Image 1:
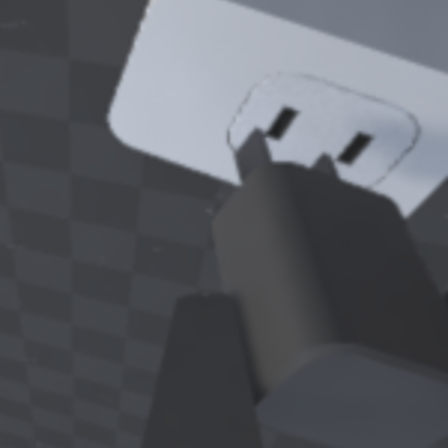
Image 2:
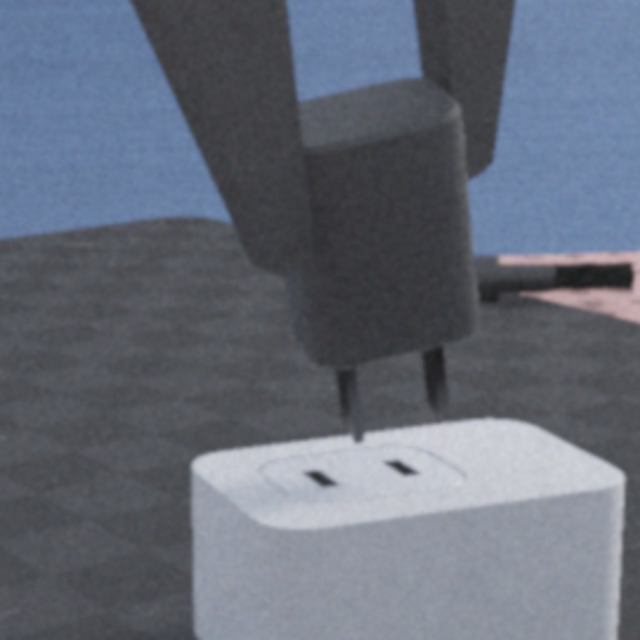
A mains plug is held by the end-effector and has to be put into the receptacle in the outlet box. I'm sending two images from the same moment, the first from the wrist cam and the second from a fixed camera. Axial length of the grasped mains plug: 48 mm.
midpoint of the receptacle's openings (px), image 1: (317, 136)
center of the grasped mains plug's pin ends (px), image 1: (281, 153)
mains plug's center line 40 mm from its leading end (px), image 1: (346, 352)
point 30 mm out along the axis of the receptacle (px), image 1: (304, 276)
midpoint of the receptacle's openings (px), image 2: (361, 473)
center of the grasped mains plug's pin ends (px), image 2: (396, 423)
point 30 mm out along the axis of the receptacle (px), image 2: (363, 267)
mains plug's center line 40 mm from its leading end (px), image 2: (366, 168)
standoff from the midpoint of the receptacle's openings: 6.7 mm
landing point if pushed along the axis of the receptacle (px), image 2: (395, 467)
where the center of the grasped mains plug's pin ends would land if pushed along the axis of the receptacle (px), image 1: (285, 126)
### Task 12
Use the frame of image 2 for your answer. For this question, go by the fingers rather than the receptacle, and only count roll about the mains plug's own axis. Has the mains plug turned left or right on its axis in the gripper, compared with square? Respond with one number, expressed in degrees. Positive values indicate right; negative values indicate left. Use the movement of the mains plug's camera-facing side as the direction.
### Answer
-27
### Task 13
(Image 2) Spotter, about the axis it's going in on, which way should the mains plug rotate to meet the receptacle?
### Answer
Counterclockwise
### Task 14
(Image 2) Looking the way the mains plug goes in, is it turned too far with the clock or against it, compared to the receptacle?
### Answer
With it
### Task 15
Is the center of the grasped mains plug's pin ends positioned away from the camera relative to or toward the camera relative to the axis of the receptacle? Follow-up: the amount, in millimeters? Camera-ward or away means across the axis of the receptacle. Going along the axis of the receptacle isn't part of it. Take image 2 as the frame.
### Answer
away, 2.7 mm
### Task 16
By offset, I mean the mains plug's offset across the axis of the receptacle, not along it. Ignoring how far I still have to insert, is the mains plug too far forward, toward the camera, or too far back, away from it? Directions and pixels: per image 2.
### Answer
It's too far back.
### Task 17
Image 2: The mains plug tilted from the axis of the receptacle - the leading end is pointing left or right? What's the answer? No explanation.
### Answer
right
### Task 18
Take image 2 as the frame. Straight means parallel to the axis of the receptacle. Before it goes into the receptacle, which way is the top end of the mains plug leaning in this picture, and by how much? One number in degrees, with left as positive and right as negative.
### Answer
7°
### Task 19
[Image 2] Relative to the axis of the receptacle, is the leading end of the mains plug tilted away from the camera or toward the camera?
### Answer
away
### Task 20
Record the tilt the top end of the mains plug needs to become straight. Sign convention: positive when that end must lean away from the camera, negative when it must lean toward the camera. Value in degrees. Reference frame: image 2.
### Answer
15°
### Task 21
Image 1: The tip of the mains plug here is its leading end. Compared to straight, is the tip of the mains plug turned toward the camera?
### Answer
No
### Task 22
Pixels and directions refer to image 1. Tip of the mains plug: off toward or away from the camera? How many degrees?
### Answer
Away, 5°
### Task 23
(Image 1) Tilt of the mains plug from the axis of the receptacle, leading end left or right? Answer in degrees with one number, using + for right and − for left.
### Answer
-16
